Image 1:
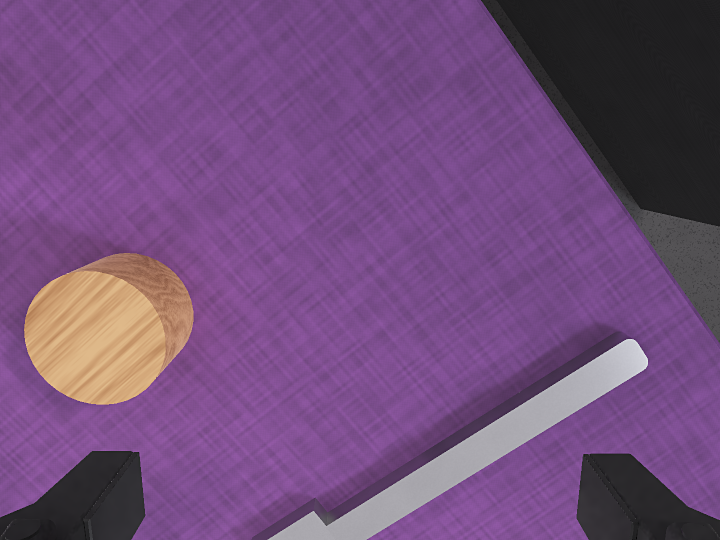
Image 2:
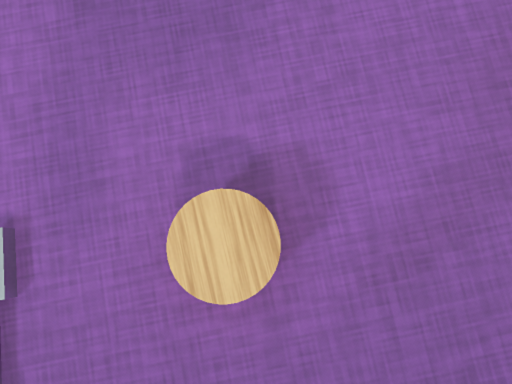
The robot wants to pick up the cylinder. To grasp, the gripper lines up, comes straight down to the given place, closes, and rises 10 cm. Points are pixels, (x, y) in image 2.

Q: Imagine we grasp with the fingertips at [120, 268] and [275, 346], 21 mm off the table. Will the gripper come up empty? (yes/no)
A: yes
